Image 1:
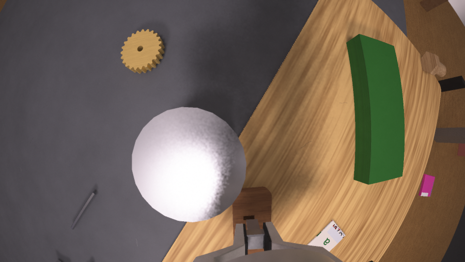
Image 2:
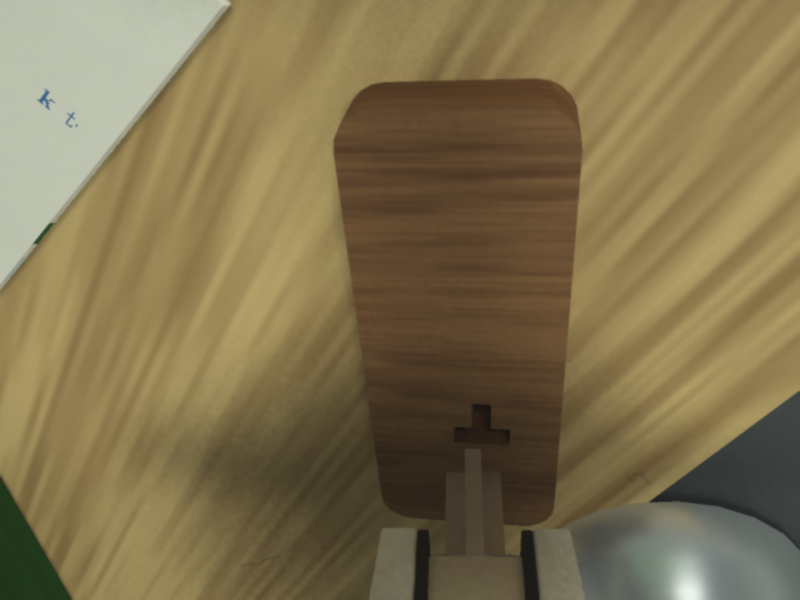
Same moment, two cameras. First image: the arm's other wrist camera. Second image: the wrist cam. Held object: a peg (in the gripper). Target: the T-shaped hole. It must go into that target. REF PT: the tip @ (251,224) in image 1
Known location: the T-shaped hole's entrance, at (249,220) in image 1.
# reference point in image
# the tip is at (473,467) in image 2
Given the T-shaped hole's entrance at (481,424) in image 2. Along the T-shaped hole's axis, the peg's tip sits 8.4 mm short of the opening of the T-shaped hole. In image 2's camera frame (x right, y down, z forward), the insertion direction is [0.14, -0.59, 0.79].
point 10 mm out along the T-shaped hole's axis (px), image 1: (251,226)
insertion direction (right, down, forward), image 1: [-0.07, 0.01, 1.00]
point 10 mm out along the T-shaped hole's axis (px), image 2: (477,471)
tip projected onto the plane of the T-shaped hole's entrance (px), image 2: (476,428)
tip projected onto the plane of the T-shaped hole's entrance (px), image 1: (250,219)

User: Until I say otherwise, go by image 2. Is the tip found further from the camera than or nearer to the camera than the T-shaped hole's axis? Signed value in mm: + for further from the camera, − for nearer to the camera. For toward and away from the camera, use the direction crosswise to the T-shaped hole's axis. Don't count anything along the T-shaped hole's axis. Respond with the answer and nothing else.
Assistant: 1.1

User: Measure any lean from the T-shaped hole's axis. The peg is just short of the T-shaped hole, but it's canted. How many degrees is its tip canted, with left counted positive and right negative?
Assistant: +4.5°

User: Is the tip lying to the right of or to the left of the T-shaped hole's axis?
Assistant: left

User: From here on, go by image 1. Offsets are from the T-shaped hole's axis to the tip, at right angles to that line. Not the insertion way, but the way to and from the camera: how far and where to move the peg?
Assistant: 0.7 mm farther from the camera

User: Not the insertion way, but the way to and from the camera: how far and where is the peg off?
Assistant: 0.7 mm too close to the camera
